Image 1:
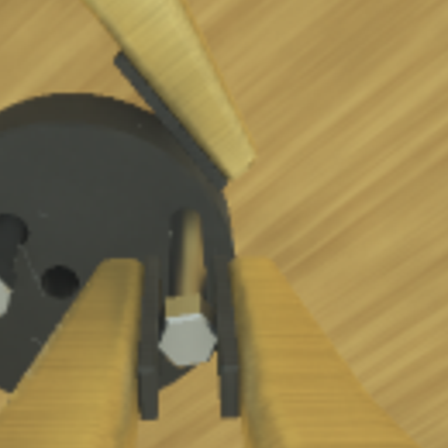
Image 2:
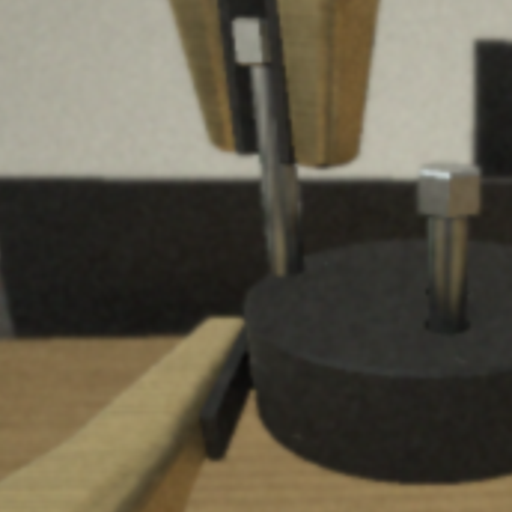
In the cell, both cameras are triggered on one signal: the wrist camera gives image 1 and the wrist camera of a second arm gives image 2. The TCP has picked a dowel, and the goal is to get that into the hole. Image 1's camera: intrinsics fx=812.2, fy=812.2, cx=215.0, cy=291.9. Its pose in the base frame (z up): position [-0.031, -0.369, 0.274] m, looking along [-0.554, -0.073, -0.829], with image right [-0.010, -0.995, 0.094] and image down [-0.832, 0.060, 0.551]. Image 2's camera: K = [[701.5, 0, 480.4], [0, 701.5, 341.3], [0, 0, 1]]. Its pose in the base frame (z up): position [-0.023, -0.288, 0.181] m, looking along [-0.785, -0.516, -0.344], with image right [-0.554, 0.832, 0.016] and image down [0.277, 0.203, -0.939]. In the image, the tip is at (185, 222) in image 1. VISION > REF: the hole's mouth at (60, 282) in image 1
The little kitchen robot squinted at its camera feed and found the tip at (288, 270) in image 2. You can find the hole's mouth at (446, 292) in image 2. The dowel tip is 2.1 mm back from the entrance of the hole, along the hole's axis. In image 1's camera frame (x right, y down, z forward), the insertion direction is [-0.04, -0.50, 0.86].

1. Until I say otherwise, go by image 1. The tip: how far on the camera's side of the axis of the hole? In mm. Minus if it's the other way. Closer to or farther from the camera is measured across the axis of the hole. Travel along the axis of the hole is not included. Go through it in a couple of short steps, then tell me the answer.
Image 1: tip at (185, 222), hole at (60, 282)
Image 2: tip at (288, 270), hole at (446, 292)
Let g be the gap along the axis, d the offset away from image 1's camera, and s the offset to the right in image 1
s ≈ 20.2 mm
In image 1 it looks -15.1 mm out along the axis: 0.51 g + 0.85 d - 0.12 s = -15.1
In image 2 it looks 3.3 mm out along the axis: 0.93 g + 0.24 d + 0.26 s = 3.3
Solving: g = 2.1 mm, d = -16.2 mm
=> 16.2
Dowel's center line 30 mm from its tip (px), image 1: (187, 315)
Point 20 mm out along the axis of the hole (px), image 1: (44, 344)
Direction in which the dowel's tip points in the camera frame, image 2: [-0.03, 0.91, 0.42]
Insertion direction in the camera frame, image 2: [-0.03, 0.91, 0.42]
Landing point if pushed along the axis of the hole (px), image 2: (289, 283)
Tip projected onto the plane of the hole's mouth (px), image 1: (185, 217)
